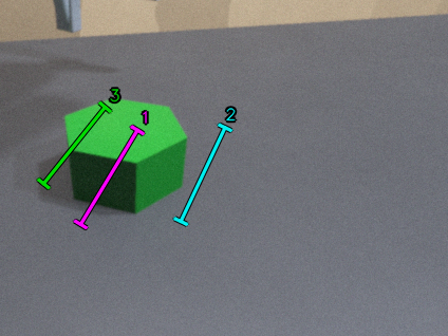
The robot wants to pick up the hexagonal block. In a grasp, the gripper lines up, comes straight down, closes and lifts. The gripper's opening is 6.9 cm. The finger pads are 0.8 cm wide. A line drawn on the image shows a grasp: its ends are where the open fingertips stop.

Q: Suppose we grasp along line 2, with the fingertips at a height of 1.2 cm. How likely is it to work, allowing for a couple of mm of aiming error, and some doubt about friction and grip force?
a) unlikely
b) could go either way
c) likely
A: a
